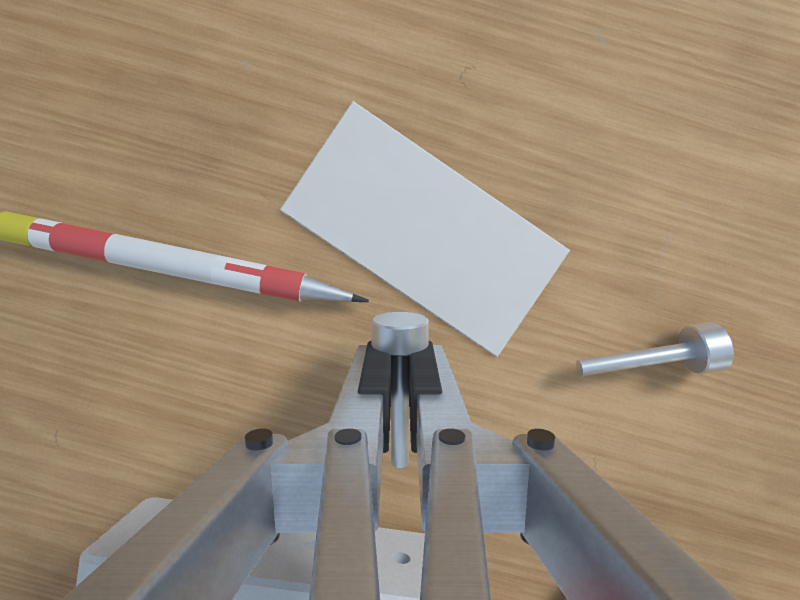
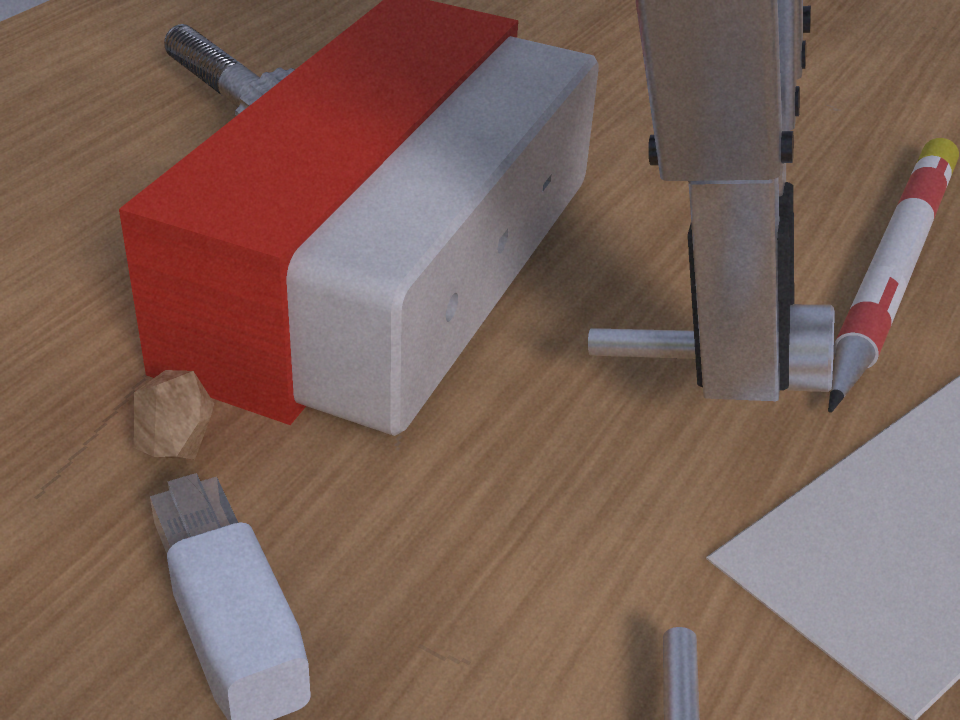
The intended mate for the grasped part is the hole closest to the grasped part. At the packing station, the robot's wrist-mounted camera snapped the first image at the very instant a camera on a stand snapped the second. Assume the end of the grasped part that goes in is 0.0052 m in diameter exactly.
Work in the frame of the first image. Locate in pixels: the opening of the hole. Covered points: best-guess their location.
(400, 557)

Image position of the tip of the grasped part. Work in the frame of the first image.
(400, 462)

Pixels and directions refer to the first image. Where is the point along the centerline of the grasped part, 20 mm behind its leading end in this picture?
(400, 400)

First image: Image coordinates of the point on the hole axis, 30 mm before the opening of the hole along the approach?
(415, 457)

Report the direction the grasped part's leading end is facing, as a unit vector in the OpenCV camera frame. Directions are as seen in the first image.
[0.00, 0.97, 0.24]

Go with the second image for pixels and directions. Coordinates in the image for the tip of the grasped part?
(590, 341)

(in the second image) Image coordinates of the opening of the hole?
(452, 307)

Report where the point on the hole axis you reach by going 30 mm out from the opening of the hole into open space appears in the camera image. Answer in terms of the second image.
(598, 351)

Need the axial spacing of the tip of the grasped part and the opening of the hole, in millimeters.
27.2

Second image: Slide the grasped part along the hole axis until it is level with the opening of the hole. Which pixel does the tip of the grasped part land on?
(460, 302)

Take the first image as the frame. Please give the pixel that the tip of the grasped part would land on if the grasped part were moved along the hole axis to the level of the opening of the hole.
(386, 552)

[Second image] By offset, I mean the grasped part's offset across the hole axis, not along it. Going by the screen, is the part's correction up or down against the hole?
The correction is down on the screen.

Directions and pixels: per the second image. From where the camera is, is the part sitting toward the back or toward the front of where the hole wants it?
back

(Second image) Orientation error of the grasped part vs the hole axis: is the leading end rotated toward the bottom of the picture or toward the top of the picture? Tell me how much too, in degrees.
15° down

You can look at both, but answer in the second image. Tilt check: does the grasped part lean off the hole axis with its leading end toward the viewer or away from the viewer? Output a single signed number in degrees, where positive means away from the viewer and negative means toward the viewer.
1

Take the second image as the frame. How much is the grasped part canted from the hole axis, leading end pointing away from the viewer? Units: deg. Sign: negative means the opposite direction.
1

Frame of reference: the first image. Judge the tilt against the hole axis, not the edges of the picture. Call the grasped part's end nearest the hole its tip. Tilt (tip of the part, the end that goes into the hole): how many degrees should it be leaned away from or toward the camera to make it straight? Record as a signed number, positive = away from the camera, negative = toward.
-13°
